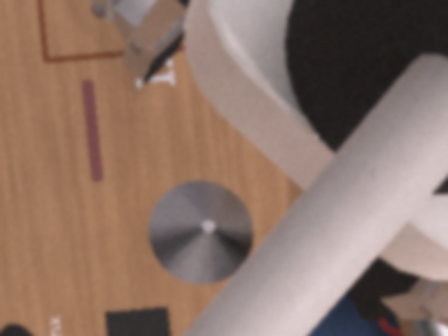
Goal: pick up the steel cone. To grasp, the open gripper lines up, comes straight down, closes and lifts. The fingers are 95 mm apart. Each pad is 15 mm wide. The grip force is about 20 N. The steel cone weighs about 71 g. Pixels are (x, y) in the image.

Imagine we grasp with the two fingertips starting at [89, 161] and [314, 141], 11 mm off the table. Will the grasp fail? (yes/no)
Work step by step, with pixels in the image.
Way in: clear.
Between the pads: nothing. They close 16 mm to the side of it.
Answer: yes
